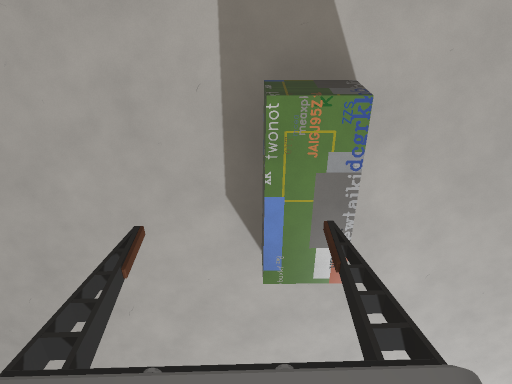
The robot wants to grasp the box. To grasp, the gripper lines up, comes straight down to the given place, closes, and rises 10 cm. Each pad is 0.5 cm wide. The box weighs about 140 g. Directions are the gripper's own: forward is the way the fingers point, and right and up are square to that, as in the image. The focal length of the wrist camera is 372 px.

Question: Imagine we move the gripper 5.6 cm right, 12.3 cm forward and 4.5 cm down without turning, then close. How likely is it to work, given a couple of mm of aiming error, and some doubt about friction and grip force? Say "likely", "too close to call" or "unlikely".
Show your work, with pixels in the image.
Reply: Open fingertips: (257, 187) and (361, 184)
Their height above the table: 2.5 cm
Way in: clear.
The fingers overlap it by 2.1 cm from their tips.
Width at the pads: 7.2 cm
Once gripped, the pads press on it head-on.
Weight: about 140 g
Center of mass: (306, 188), 0.6 cm horizontally from the middle of where it's gripped
The pads can hold that.
Answer: likely

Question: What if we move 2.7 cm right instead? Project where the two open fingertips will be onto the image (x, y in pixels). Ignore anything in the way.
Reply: (200, 228) and (378, 223)

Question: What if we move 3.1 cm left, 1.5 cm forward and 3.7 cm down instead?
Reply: (106, 270) and (259, 265)

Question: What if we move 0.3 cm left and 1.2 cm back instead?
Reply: (131, 245) and (321, 240)

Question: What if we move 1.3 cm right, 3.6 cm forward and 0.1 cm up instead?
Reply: (182, 192) and (335, 188)
